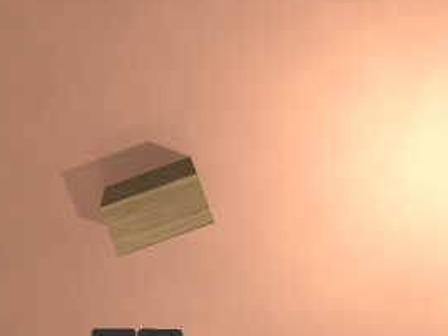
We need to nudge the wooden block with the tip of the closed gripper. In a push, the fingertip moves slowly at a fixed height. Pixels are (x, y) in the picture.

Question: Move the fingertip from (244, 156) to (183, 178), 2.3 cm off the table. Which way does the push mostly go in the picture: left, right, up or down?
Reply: left

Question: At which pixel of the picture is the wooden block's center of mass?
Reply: (156, 204)

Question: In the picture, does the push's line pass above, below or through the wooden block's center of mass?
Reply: Above it

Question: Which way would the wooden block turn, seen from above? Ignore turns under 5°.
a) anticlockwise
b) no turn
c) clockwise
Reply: a
